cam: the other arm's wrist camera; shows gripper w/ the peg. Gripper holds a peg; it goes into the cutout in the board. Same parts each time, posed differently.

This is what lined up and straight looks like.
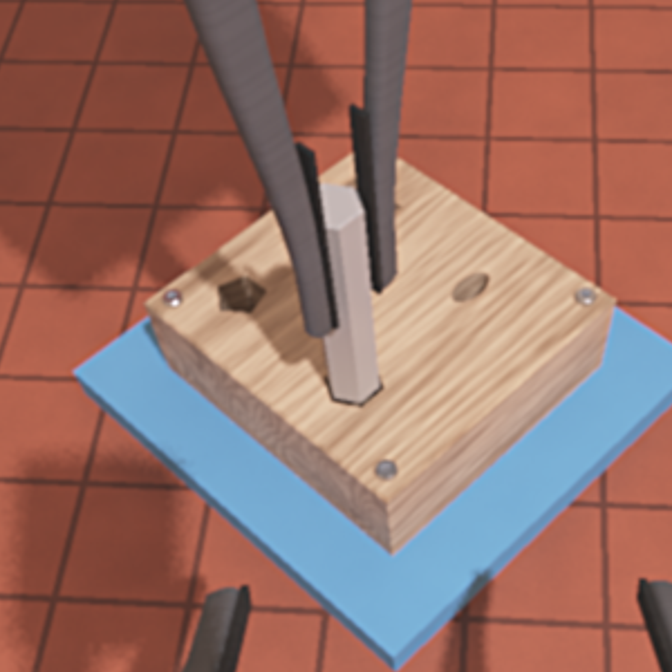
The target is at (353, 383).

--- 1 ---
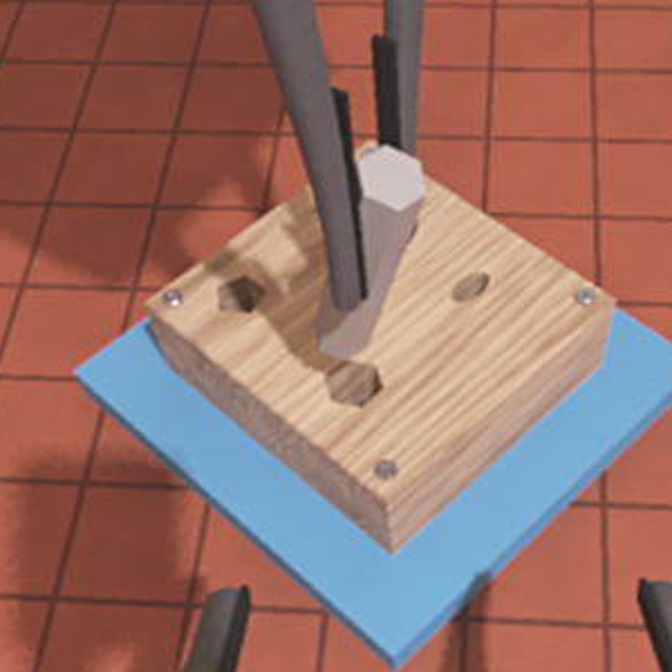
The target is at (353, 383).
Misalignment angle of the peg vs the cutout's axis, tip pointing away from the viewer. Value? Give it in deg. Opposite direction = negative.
13
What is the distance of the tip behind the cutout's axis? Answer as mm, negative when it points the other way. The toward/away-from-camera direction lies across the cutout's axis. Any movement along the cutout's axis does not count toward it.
-1.2
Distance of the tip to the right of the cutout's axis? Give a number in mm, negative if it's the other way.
-1.5

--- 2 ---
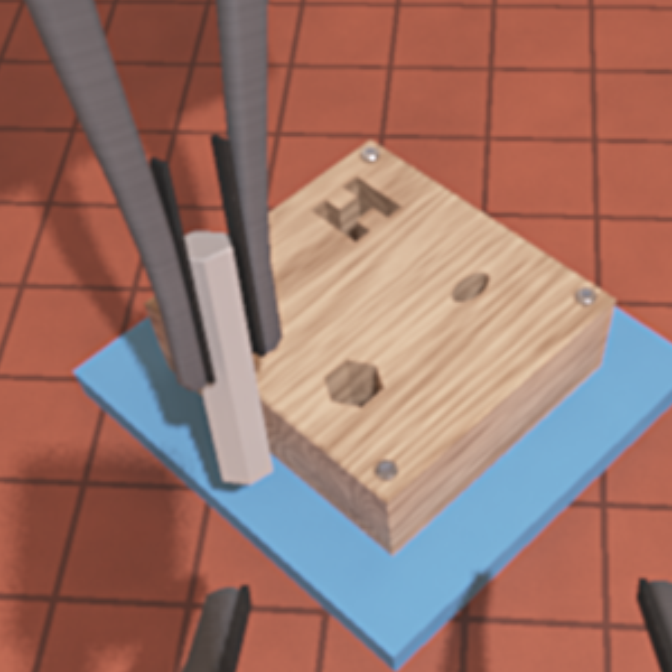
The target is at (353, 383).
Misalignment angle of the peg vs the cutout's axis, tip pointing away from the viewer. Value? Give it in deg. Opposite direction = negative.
-18
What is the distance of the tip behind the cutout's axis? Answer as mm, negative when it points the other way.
-19.1
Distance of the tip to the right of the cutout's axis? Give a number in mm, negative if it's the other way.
-28.3

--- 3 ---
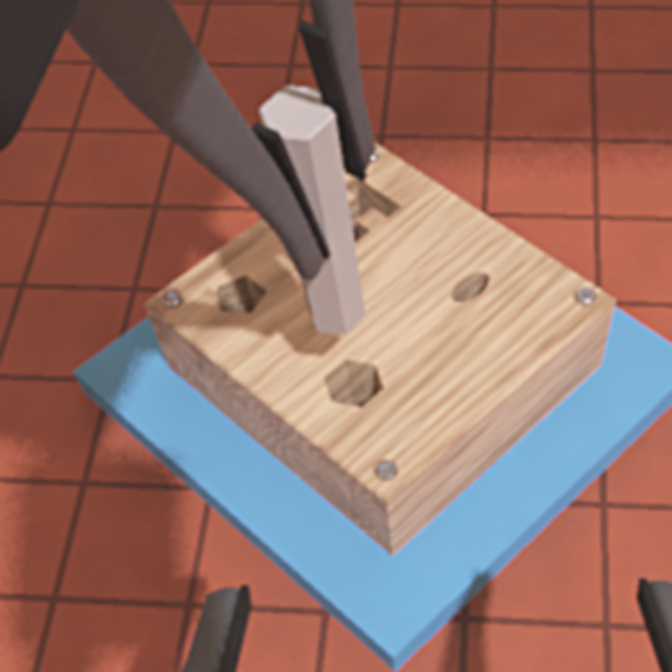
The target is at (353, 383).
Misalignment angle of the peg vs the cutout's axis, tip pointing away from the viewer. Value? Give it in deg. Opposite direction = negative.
5
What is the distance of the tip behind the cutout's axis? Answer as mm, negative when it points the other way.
0.5
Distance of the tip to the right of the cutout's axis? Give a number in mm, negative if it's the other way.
-1.6

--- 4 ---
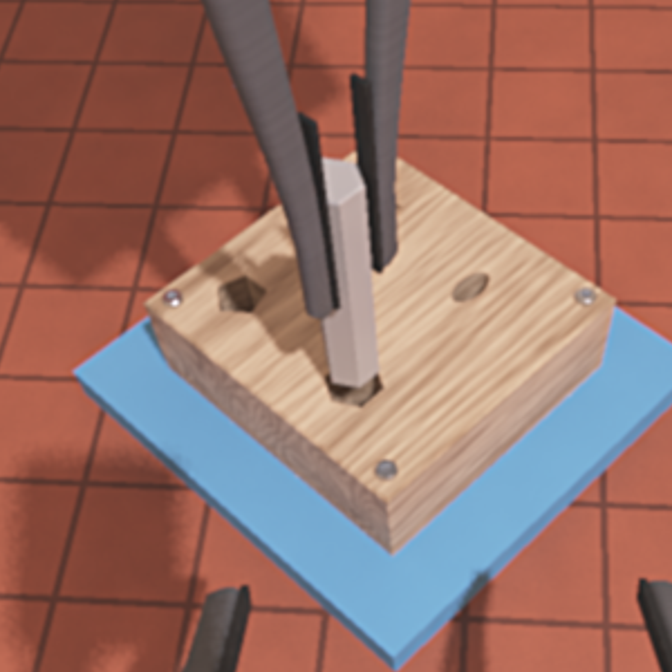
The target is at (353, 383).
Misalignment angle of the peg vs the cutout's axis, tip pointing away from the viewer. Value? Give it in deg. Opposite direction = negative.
0
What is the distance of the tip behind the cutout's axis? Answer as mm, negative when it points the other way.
0.2
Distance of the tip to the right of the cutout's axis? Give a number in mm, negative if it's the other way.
0.3

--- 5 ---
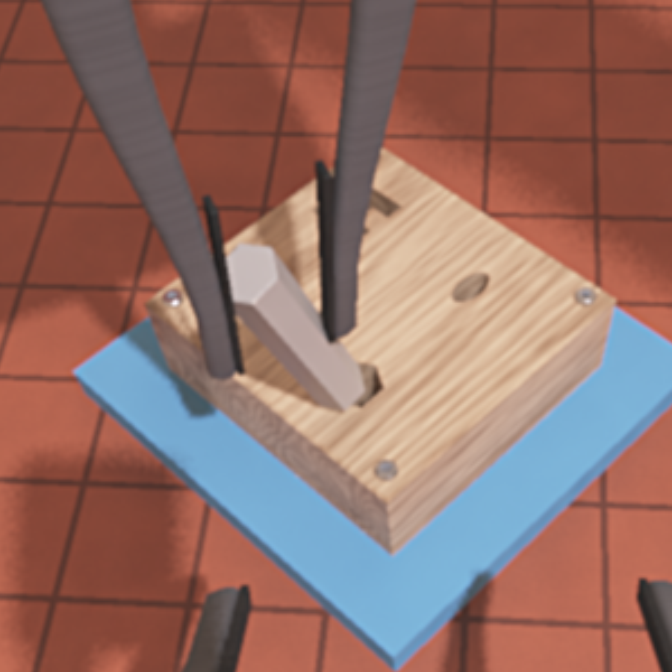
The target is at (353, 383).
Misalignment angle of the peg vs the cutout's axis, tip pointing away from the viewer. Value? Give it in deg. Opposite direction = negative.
13
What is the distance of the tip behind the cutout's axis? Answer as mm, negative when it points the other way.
-3.6
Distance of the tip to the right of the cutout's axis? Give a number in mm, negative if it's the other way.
-3.3

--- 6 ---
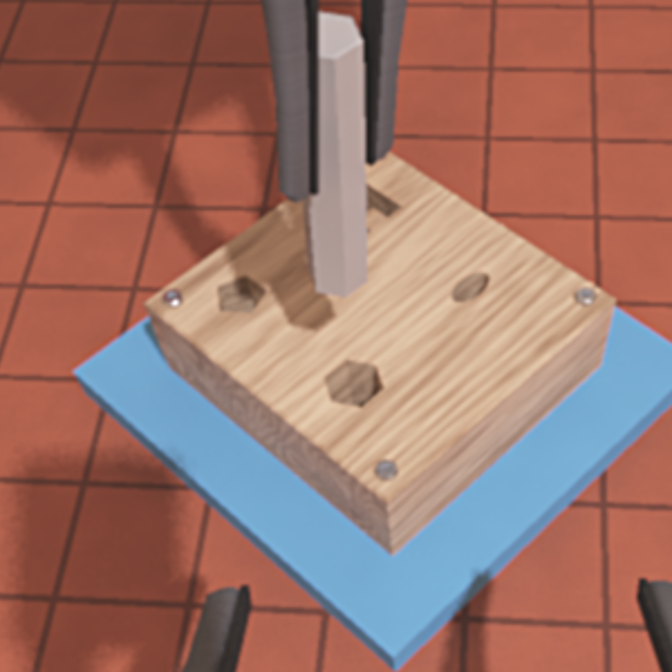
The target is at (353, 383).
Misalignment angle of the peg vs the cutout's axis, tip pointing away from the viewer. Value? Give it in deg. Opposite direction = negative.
-1
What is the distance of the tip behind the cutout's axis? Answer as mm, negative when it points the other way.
4.2
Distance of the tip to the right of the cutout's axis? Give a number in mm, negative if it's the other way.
-0.4

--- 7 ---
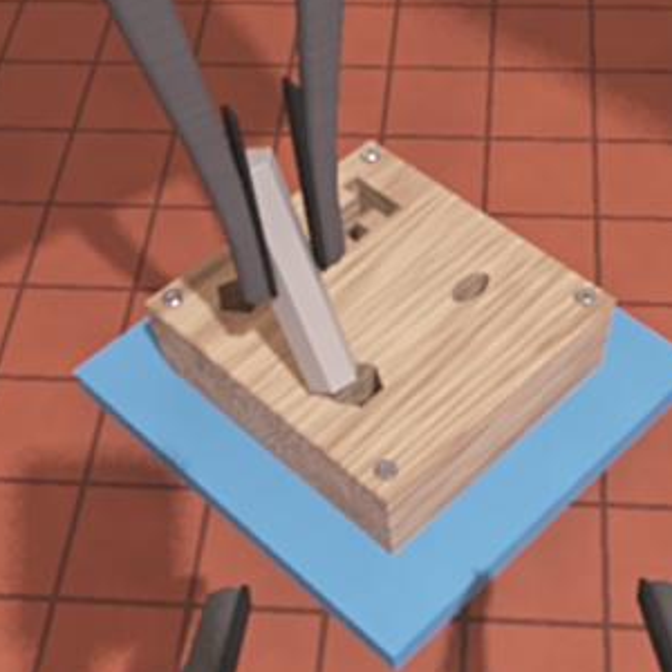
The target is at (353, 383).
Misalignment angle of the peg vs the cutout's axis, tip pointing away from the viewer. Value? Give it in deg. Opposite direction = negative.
-18
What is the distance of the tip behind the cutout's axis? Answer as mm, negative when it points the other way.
-0.7
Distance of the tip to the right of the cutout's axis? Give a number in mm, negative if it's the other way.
-4.4
